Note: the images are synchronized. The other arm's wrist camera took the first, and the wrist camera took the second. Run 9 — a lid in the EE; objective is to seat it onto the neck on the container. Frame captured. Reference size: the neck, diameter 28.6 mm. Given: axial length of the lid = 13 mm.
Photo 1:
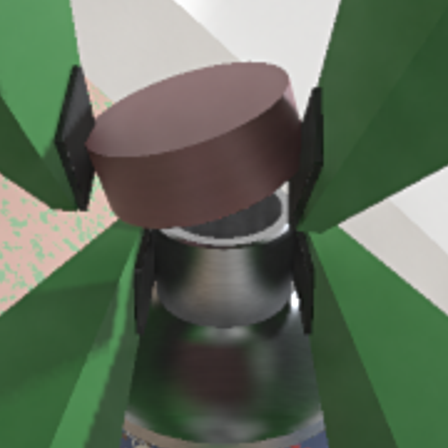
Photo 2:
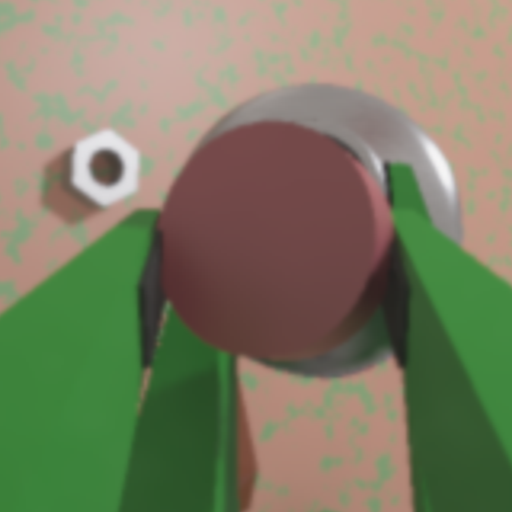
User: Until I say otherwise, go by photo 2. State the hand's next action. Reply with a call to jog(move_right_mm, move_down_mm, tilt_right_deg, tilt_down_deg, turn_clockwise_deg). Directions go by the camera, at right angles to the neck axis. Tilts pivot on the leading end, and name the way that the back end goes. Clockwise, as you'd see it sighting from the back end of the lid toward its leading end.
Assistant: jog(2.6, -12.3, 16, 0, 0)
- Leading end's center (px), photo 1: (207, 168)
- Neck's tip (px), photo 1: (224, 205)
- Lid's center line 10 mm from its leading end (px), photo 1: (190, 117)
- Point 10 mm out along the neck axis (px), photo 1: (224, 160)
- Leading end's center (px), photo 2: (288, 245)
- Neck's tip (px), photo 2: (307, 191)
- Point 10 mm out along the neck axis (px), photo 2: (304, 178)
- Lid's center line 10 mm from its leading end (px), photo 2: (266, 236)
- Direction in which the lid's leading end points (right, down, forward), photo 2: [0.38, 0.32, 0.87]
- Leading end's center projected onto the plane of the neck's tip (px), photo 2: (294, 259)
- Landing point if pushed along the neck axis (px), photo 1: (208, 240)
